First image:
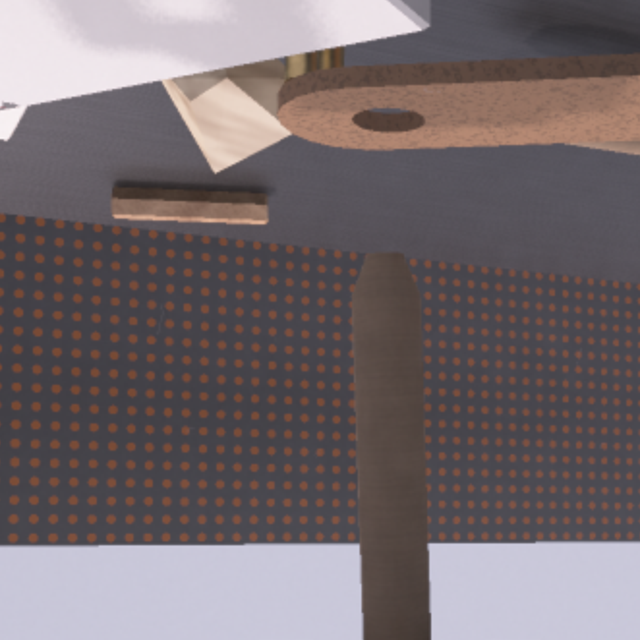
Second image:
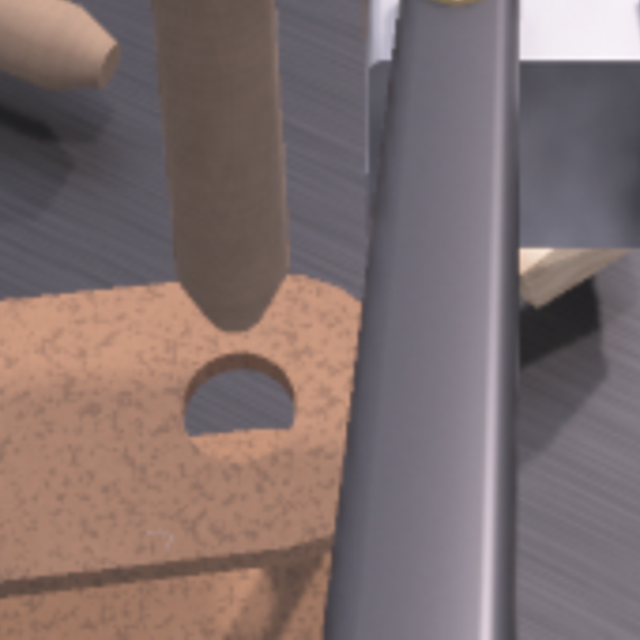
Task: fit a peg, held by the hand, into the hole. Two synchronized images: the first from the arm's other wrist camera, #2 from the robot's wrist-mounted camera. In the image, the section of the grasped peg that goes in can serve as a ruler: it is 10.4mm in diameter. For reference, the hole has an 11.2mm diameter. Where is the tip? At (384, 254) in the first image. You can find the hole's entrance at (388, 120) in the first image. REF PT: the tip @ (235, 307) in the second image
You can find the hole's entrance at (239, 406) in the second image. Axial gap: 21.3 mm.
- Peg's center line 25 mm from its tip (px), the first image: (390, 421)
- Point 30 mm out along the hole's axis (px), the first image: (387, 314)
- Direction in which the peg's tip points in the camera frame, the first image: [-0.03, -1.00, -0.05]
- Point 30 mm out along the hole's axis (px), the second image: (230, 224)
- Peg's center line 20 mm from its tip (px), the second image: (224, 153)
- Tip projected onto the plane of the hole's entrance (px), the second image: (241, 433)
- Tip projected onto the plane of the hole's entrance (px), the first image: (385, 114)
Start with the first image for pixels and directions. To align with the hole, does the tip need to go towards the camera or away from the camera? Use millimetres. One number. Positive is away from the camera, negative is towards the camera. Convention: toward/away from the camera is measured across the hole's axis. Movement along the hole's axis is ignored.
2.7
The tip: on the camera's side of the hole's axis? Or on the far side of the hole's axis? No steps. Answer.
Camera's side
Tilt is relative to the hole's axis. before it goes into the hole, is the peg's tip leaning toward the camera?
yes
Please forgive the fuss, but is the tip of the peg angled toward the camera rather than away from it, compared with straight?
Yes
